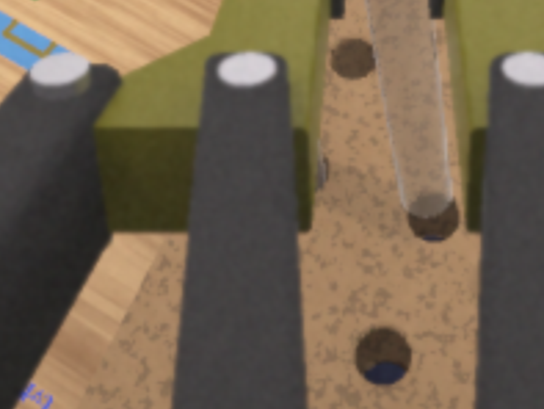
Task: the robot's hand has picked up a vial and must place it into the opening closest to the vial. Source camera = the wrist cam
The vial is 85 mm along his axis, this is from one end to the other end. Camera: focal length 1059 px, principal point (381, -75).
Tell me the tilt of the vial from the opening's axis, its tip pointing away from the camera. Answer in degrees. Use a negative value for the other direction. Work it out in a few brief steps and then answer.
Tip at (426, 195)
50 mm back along its center line: (401, 19)
If it were straight, that would be at (428, 40)
The difference has a component of 21.4 px farther from the camera
At about 6.16 px/mm, that's 21.4 / 6.16 = 3.5 mm
Its back end leans asin(3.5 / 50) = 4° that way, so its tip points closer to the camera
Final answer: -4
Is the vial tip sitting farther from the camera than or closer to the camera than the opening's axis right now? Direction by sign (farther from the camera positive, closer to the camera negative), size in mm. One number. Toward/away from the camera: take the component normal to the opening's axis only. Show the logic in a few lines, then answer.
Tip at (426, 195), opening at (433, 215)
Gap along the axis ≈ 25.1 mm
Pushed straight in, it lands at (425, 251)
Its miss has a component of 36.7 px closer to the camera
Scale that way ≈ 4.98 px/mm
Offset = 36.7 / 4.98 = 7.4 mm
Final answer: -7.4
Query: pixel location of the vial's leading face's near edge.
(425, 217)
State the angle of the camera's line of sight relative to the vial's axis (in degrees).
29
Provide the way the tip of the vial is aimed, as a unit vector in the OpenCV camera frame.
[0.10, 0.68, 0.73]
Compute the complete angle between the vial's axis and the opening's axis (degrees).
6
